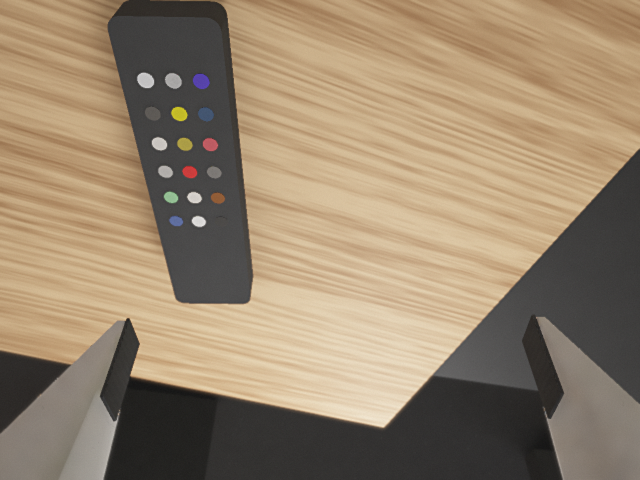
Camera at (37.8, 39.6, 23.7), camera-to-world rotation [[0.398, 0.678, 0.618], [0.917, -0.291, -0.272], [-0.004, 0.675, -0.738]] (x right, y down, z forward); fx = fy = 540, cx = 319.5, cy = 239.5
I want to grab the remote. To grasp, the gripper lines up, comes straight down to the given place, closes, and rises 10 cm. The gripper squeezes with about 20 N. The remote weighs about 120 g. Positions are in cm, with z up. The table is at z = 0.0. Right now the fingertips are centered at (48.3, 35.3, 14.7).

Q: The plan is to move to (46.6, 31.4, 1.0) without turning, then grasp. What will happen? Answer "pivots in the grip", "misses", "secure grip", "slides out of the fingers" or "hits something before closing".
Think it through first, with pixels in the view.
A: Open fingertips: (119, 86) and (348, 83)
Their height above the table: 1.0 cm
Way in: clear.
The fingers overlap it by 0.9 cm from their tips.
Width at the pads: 4.9 cm
Once gripped, the pads press on it about 10° from head-on.
Weight: about 120 g
Center of mass: (196, 180), 5.4 cm horizontally from the middle of where it's gripped
The pads can hold that.
Answer: secure grip
